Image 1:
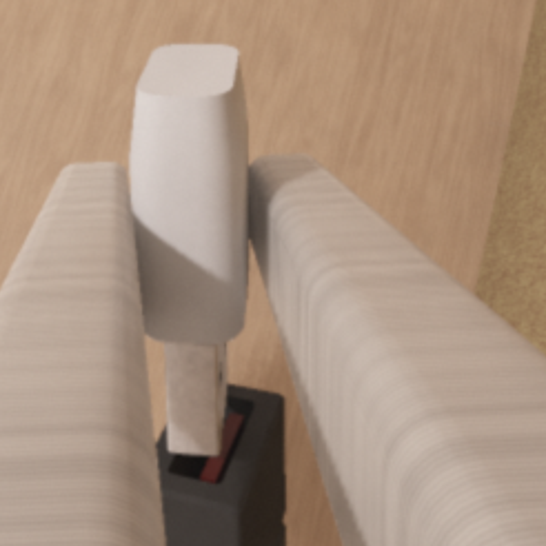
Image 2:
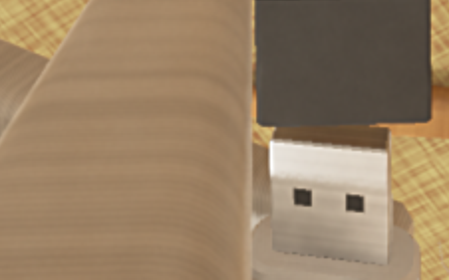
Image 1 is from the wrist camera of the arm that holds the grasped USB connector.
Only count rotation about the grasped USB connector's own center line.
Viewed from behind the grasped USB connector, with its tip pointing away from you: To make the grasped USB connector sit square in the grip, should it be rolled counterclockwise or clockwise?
counterclockwise

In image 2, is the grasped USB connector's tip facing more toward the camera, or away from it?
toward

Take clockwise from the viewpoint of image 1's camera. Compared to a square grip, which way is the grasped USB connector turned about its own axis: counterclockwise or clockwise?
clockwise
